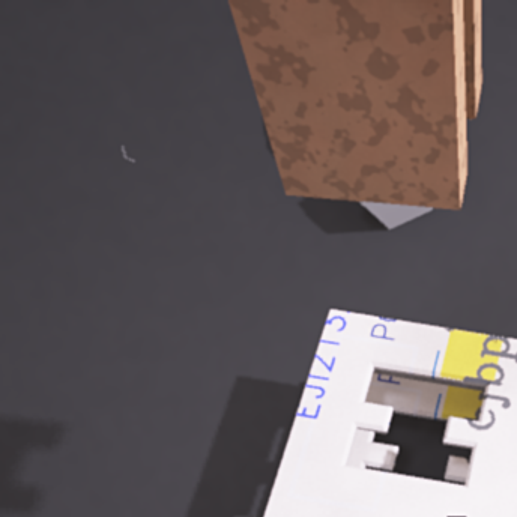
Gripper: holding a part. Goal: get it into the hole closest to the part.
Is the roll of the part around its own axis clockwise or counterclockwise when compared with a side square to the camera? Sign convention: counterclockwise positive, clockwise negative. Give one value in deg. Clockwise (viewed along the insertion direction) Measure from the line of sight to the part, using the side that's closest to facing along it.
-15
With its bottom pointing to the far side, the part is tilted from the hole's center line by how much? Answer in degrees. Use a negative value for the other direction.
1
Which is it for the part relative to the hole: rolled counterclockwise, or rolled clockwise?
counterclockwise
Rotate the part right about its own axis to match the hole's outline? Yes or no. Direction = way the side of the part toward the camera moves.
no
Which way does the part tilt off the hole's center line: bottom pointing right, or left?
right
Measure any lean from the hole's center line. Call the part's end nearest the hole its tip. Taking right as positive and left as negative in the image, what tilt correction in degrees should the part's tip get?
-2°
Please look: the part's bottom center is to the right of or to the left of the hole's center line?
left
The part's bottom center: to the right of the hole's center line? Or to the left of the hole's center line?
left
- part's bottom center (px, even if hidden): (387, 143)
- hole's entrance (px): (417, 422)
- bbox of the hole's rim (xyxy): [347, 365, 484, 483]
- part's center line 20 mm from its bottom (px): (372, 29)
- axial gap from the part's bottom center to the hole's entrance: 90.0 mm
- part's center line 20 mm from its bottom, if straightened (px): (376, 27)
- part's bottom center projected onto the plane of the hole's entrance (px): (414, 423)
